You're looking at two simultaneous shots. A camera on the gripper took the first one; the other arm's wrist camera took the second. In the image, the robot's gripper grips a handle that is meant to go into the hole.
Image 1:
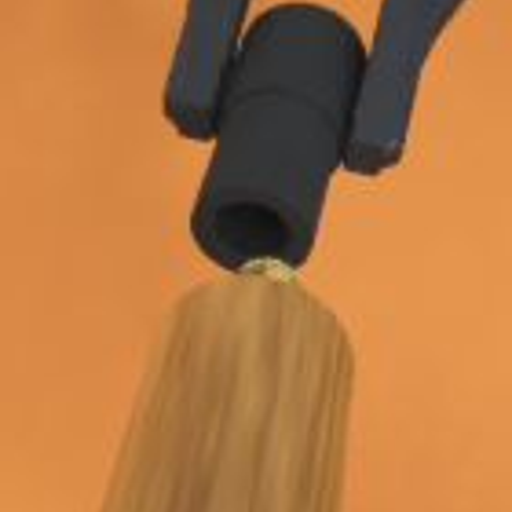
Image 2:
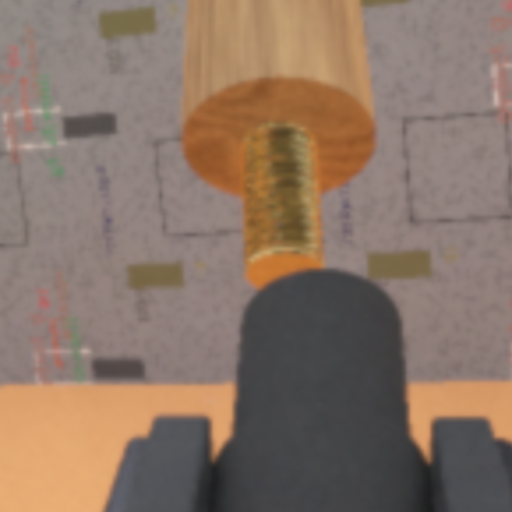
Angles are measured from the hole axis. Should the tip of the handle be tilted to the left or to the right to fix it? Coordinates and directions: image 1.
The tip should be tilted to the right.
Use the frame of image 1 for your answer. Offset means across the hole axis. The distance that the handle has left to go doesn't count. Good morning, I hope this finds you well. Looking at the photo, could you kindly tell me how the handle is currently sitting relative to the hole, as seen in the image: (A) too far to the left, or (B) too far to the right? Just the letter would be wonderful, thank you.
B
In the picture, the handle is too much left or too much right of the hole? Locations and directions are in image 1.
Too much right
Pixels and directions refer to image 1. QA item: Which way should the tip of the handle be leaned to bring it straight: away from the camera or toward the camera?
The tip should be leaned 19° toward the camera.
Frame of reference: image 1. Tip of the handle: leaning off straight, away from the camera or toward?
Away
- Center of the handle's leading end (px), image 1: (267, 288)
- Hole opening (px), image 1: (250, 235)
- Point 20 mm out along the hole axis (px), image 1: (219, 337)
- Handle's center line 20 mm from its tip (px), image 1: (252, 364)
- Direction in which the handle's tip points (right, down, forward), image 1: [0.16, -0.57, 0.81]
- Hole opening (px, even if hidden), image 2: (321, 328)
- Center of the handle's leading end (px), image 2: (284, 273)
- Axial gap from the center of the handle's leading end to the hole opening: 10 mm
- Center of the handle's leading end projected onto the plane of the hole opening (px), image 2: (282, 327)
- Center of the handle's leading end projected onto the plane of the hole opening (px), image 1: (280, 240)
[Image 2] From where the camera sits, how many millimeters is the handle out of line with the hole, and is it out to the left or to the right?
4 mm, to the left
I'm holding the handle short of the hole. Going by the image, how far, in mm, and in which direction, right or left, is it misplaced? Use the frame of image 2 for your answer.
4 mm, left
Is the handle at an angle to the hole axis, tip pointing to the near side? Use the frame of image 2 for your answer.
No
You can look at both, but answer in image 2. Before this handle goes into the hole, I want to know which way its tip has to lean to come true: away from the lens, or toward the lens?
Toward the lens
